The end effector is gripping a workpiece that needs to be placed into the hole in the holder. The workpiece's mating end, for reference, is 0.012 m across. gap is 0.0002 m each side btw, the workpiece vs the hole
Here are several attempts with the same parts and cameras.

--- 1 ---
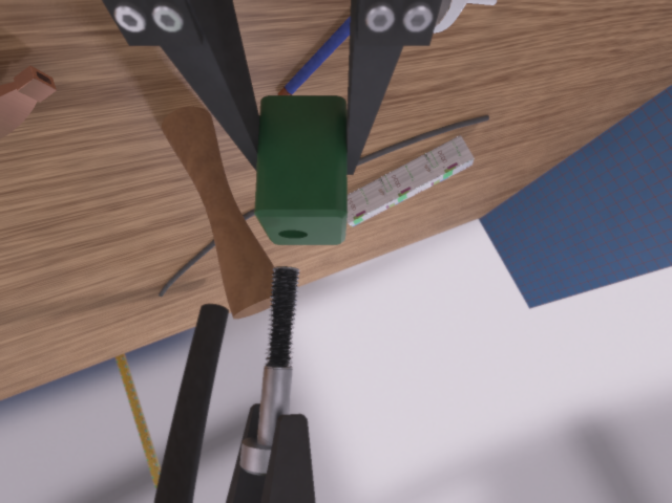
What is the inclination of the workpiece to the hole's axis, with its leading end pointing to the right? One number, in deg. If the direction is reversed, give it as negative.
2.8
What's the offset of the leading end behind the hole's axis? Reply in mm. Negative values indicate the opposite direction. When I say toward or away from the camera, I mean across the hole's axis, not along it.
5
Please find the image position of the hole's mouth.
(293, 234)

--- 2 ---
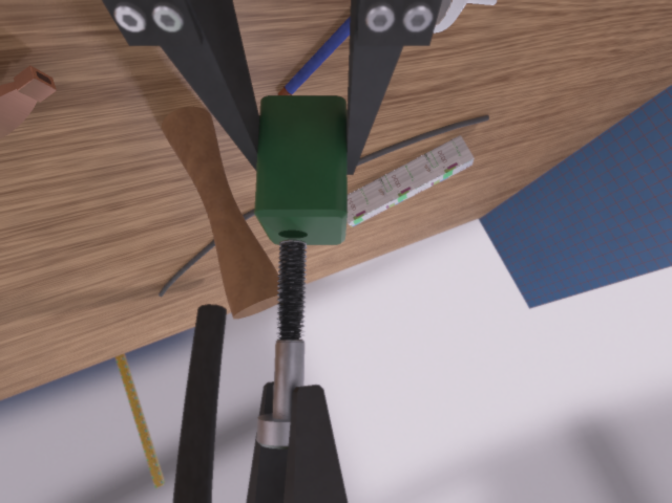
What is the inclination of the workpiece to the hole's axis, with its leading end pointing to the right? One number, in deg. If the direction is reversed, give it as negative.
0.0
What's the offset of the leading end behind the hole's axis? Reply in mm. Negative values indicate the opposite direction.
0
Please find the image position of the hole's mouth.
(293, 234)

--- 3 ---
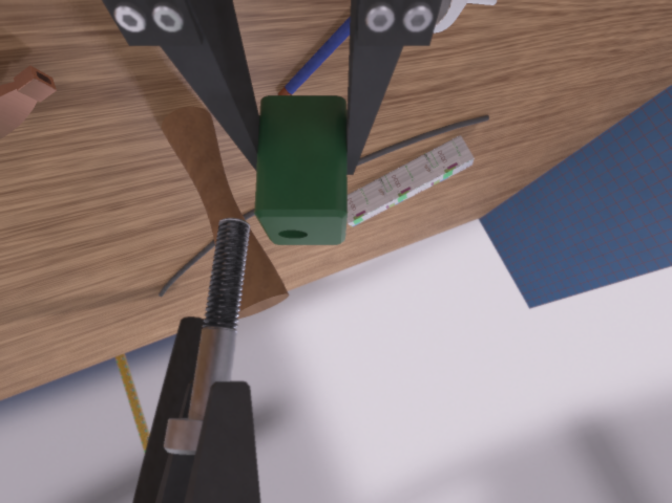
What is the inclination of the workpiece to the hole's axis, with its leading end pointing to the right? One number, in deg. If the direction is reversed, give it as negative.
3.1
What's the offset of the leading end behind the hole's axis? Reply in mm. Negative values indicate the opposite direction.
-13
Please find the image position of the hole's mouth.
(293, 234)

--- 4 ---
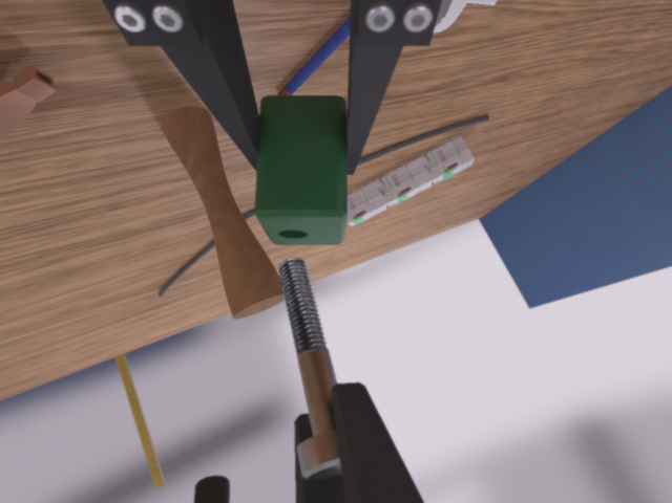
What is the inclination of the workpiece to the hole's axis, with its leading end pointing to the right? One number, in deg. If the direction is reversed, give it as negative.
-12.0
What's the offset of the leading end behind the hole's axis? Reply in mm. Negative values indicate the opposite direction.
0
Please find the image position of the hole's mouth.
(293, 234)

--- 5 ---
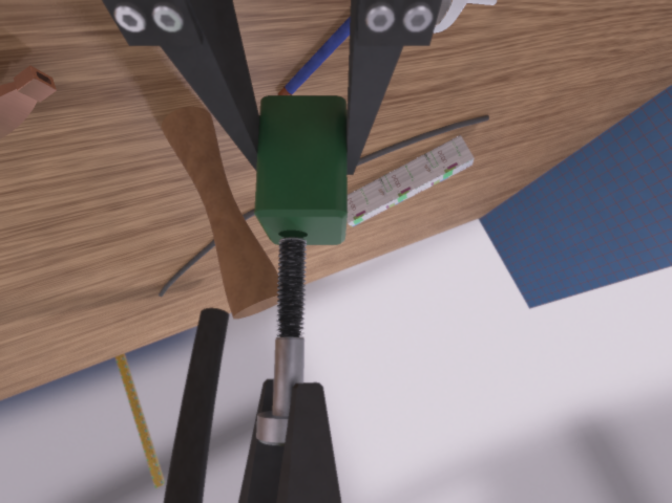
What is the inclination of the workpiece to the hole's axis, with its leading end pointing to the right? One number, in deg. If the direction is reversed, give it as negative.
0.0
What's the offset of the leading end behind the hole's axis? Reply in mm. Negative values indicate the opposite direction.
0
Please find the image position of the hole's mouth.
(293, 234)

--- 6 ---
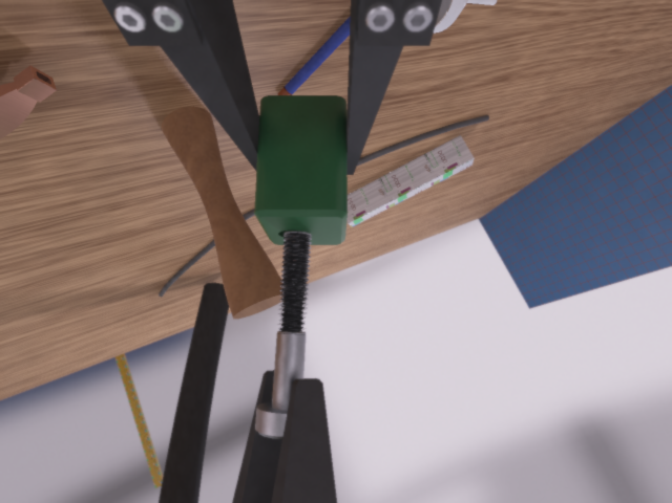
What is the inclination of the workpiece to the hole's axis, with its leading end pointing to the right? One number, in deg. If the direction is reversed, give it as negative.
2.1
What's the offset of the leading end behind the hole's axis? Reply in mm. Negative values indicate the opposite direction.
-3
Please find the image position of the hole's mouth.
(293, 234)

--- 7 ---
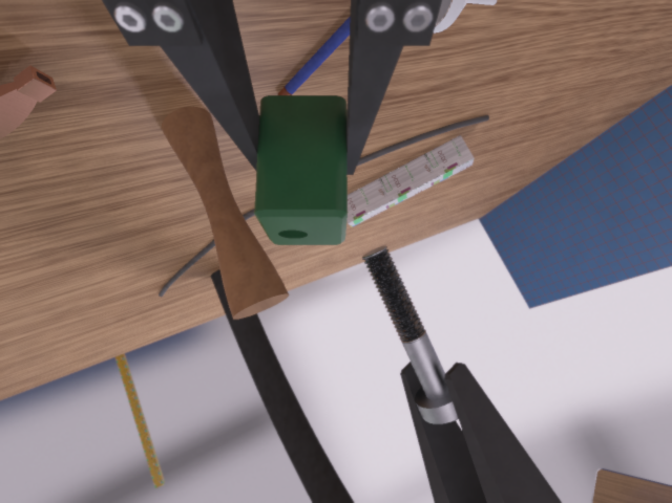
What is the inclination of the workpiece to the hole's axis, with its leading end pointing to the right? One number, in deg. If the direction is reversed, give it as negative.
-25.4
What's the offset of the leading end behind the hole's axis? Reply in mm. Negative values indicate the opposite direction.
0
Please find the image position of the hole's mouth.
(293, 234)

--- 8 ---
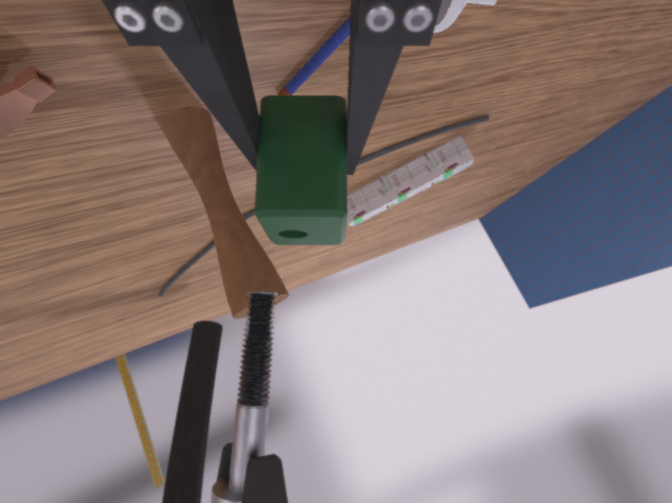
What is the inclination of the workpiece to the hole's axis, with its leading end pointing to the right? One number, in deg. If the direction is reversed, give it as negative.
2.4
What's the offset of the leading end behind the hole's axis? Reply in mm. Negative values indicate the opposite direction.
-9
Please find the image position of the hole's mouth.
(293, 234)
